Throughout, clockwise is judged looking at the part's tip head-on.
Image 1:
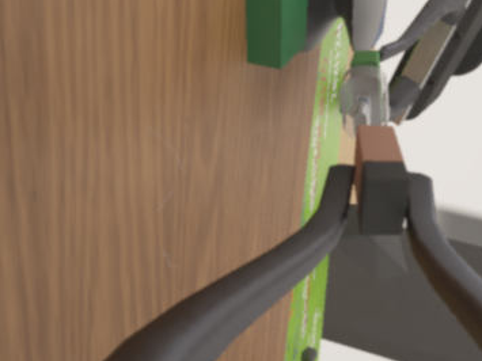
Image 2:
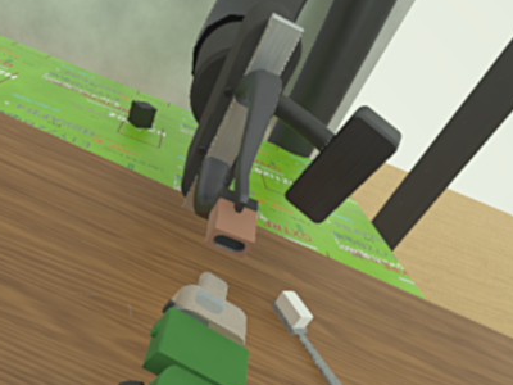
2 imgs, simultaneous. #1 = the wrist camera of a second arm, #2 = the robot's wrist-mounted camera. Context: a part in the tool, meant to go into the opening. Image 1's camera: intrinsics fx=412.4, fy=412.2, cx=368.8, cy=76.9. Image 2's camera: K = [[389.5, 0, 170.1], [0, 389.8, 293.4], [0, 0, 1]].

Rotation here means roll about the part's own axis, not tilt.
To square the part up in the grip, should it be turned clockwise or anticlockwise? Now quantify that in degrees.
clockwise, 28°
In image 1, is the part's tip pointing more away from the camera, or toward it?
toward
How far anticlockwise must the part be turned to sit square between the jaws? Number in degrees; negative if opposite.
-28
